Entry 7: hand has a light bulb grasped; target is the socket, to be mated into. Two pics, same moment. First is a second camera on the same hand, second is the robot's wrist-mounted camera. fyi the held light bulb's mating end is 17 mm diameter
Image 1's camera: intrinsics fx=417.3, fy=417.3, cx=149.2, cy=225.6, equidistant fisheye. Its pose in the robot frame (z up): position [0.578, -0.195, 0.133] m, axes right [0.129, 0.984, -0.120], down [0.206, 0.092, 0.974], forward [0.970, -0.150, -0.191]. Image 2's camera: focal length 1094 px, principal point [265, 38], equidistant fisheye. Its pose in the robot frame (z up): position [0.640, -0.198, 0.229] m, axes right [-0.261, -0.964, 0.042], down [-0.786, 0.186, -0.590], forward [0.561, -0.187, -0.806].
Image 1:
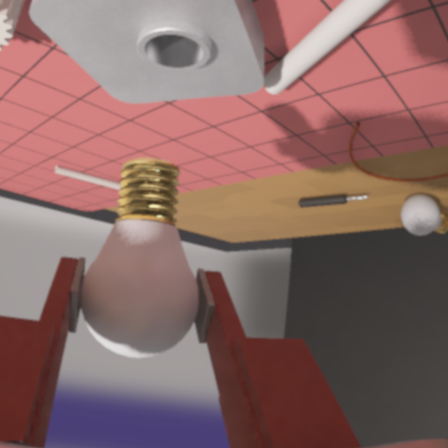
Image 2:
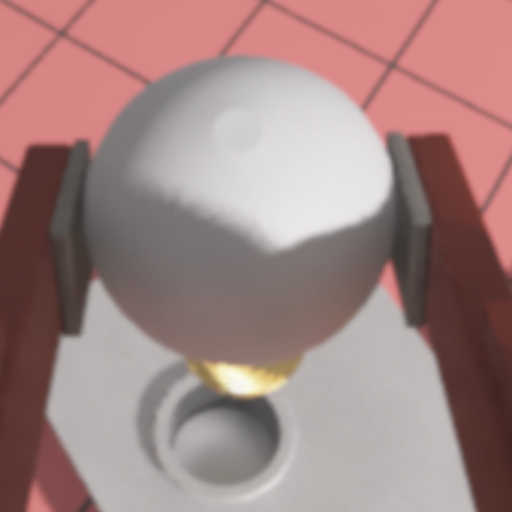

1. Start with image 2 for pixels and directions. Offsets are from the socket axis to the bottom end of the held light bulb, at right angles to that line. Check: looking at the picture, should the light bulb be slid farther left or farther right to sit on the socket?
Farther left
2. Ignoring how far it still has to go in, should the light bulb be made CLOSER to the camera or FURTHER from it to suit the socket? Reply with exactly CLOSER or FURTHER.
CLOSER
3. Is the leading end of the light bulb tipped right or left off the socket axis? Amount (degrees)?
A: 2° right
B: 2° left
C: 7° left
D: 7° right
A
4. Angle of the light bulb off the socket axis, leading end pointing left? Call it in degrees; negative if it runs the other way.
-2
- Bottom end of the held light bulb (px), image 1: [151, 167]
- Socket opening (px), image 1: [173, 51]
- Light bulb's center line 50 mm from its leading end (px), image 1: [135, 348]
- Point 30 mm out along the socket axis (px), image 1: [163, 137]
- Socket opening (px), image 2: [224, 432]
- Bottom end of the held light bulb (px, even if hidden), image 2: [244, 338]
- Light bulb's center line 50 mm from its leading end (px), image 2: [238, 142]
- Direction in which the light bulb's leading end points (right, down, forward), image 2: [-0.01, 0.59, 0.81]
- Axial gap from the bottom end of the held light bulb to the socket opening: 38.7 mm
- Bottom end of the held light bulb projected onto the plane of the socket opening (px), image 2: [238, 420]
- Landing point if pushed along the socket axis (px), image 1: [165, 54]
